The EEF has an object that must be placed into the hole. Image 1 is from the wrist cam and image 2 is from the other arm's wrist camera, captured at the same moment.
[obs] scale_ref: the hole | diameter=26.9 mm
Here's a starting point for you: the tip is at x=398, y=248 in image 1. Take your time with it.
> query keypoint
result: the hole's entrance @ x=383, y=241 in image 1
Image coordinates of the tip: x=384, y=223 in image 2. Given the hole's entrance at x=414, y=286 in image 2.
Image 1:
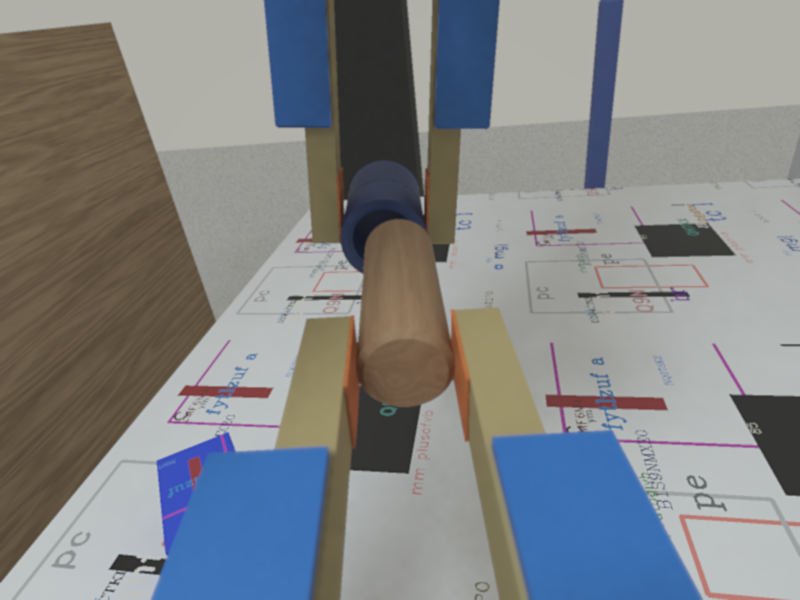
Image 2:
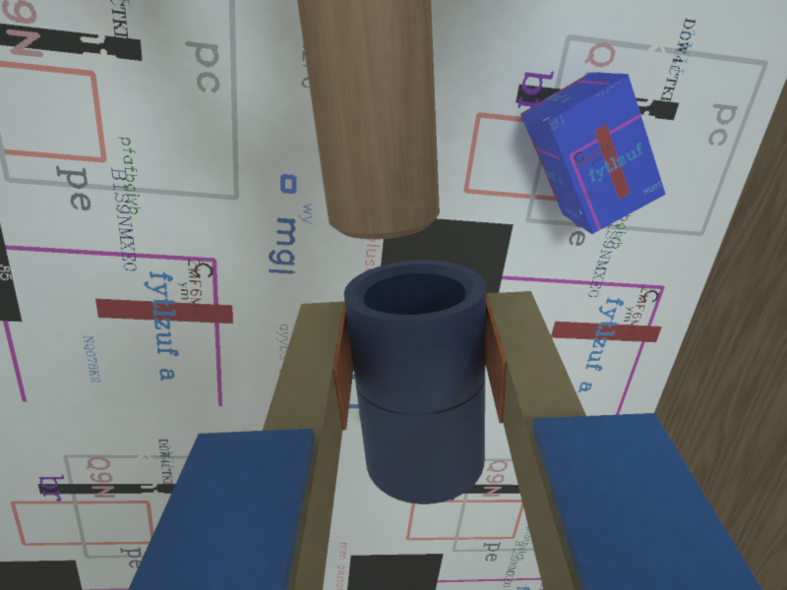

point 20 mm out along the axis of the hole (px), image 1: x=383, y=261
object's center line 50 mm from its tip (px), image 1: x=402, y=317
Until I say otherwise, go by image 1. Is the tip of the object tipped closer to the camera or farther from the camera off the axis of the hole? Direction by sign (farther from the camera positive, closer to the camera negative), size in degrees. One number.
0
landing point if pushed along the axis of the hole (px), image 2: x=391, y=297
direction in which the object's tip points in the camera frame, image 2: [0.08, 0.89, 0.44]
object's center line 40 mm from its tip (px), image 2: x=367, y=32
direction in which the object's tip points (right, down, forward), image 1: [-0.03, -0.50, 0.86]
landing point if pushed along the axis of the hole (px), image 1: x=397, y=229
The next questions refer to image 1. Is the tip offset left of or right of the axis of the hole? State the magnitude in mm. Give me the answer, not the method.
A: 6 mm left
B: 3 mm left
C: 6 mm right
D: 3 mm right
C
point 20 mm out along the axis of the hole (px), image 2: x=409, y=212
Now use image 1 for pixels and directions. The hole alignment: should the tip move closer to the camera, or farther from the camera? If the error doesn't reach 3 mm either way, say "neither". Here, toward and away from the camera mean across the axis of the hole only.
farther
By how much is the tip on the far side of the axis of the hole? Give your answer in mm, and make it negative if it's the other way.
-5
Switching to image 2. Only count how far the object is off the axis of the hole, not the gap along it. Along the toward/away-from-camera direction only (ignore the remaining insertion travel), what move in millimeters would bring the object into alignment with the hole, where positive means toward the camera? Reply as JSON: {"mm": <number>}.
{"mm": -5}
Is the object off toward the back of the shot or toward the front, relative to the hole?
Toward the front
